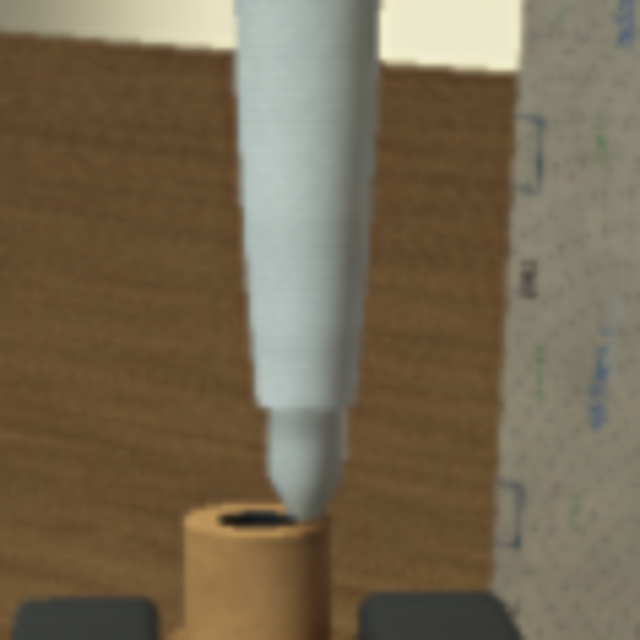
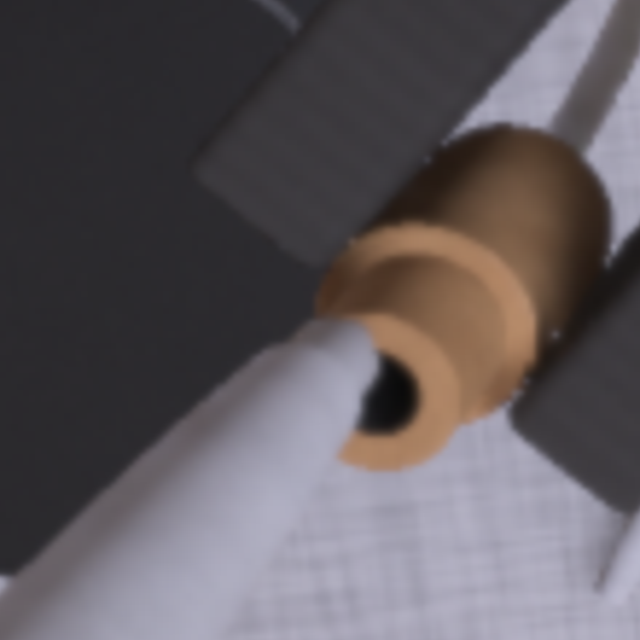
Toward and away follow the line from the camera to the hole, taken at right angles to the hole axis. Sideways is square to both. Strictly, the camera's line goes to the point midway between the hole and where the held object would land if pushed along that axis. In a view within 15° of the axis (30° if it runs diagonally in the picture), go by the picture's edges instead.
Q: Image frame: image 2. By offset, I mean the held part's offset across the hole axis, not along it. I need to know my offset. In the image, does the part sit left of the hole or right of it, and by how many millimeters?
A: Left of it, 2.6 mm

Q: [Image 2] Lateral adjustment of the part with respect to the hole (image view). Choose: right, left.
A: Right

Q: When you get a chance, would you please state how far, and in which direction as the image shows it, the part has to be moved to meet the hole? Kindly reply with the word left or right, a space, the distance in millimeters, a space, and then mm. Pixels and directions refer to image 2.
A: right 2.6 mm

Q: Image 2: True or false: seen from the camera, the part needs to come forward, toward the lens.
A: False
